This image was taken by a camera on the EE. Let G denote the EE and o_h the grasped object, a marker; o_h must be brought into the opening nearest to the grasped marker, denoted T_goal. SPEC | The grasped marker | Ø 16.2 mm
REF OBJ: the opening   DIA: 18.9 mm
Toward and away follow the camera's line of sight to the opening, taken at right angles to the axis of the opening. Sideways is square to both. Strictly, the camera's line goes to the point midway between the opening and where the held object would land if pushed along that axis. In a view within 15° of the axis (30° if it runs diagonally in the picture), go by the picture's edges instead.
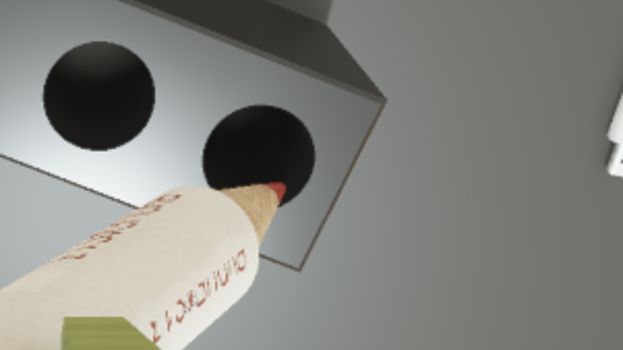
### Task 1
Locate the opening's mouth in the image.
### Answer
(258,159)

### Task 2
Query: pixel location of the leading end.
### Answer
(279,188)

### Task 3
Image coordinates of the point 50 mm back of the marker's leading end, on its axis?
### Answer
(158,276)

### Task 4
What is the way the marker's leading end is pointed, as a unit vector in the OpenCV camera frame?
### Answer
[0.47, -0.26, 0.84]

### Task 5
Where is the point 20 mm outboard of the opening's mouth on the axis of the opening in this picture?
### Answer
(273,195)

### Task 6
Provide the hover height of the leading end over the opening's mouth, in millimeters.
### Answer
33.7 mm

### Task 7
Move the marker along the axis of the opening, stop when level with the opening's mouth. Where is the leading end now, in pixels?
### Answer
(253,127)

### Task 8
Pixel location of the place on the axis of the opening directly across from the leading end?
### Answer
(285,224)

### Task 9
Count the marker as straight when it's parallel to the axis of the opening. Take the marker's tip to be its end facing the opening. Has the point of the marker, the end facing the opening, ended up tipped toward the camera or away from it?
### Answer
Away from it

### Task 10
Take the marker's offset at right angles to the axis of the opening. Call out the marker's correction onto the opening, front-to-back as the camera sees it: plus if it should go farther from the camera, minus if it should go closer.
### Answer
+5.5 mm

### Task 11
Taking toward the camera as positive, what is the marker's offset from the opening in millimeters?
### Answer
5.5 mm

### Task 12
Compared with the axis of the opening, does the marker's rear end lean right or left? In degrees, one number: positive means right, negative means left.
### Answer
-20

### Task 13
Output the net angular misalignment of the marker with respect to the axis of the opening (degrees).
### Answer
24°
